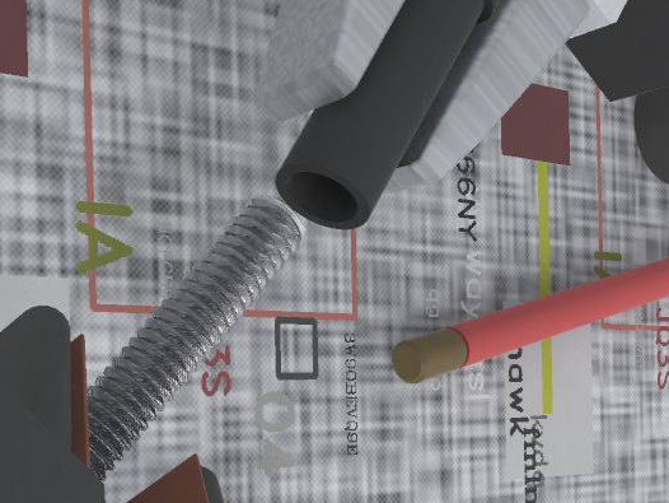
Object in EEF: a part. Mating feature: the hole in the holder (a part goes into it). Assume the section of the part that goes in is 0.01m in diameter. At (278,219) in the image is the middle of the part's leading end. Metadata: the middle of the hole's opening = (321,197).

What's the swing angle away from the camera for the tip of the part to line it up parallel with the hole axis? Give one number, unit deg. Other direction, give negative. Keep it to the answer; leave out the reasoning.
-1

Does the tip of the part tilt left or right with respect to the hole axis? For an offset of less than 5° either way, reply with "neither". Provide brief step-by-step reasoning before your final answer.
Tip at (278,219)
30 mm back along its center line: (145,375)
If it were straight, that would be at (176,397)
The difference has a component of 37.2 px left
At about 7.41 px/mm, that's 37.2 / 7.41 = 5.0 mm
Its back end leans asin(5.0 / 30) = 10° that way, so its tip points right
Final answer: Right

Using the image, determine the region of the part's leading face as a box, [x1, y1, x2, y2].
[250, 193, 306, 243]

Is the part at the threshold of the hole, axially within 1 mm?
No

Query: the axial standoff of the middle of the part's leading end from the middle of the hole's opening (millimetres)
6.5 mm

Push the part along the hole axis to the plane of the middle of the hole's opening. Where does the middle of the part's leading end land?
(299,182)

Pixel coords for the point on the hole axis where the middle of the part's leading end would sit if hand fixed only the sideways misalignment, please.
(300,234)
